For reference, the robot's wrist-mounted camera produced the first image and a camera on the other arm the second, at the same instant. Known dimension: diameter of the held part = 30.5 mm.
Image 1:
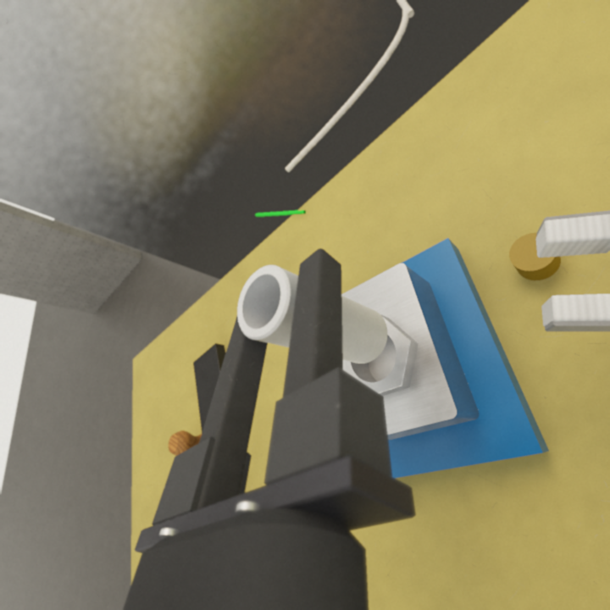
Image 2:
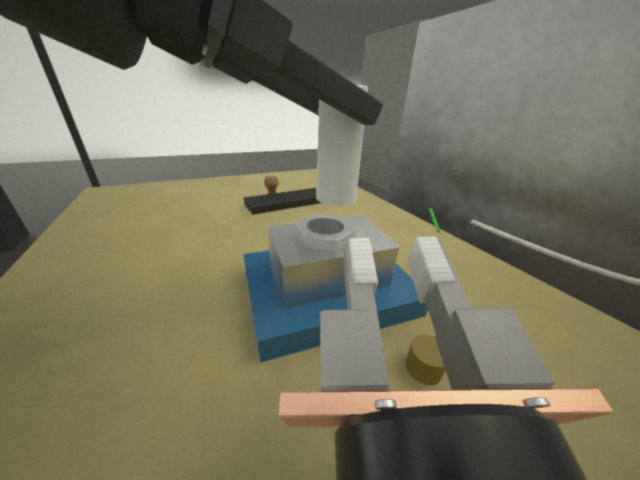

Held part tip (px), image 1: [362, 335]
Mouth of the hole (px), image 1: [372, 355]
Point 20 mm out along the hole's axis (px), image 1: [354, 350]
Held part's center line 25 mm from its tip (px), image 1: [335, 326]
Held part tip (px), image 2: [336, 198]
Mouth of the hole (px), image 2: [325, 225]
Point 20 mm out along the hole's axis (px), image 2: [326, 203]
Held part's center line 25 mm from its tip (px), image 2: [338, 165]
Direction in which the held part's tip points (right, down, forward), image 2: [-0.03, 0.88, 0.48]
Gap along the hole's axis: 29 mm
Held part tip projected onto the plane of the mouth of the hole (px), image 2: [333, 231]
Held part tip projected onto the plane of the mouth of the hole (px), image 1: [388, 344]
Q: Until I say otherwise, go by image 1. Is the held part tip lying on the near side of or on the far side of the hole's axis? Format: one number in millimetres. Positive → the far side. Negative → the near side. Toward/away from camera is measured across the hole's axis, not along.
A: -8
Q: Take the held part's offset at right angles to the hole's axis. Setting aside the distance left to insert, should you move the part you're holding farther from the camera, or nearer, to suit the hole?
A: Farther
